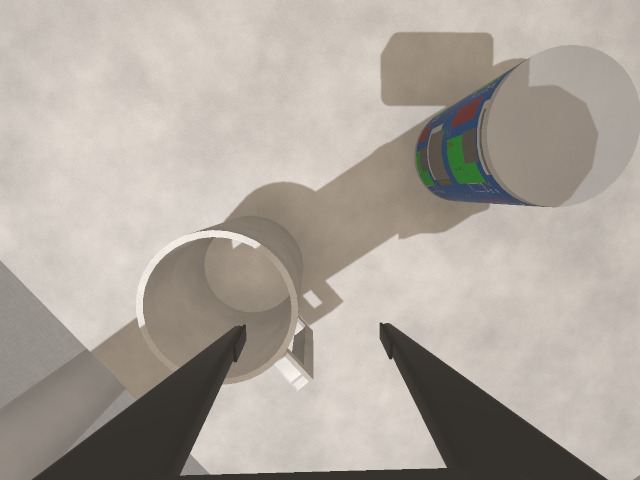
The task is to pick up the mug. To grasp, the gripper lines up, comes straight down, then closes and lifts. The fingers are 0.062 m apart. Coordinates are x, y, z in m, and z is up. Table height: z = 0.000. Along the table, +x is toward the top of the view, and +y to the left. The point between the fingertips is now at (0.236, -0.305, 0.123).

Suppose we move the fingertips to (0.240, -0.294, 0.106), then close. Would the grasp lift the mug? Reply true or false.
false
